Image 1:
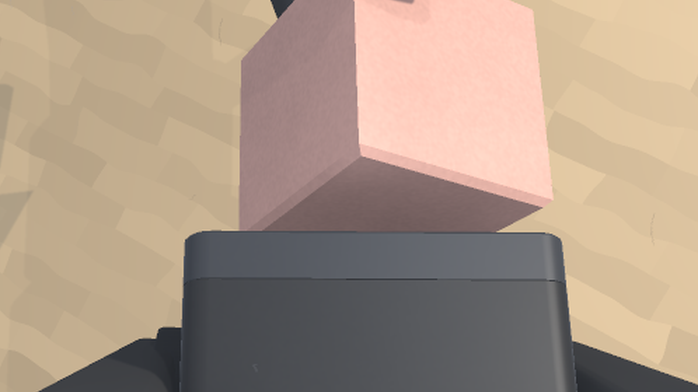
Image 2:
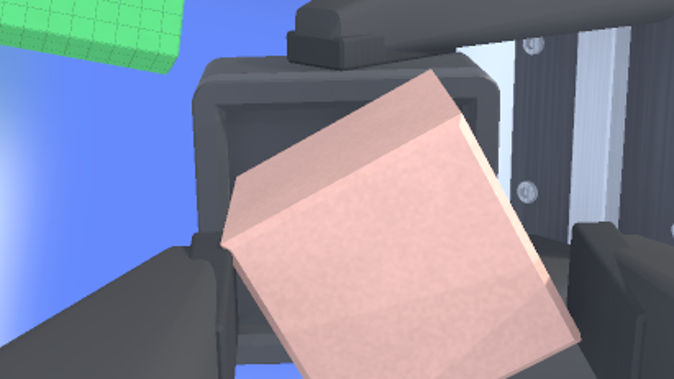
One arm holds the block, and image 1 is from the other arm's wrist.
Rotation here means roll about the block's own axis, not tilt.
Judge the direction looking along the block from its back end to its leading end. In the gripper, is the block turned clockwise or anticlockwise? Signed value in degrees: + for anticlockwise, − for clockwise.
28

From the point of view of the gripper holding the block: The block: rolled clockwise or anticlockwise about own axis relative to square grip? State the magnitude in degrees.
Anticlockwise, 28°
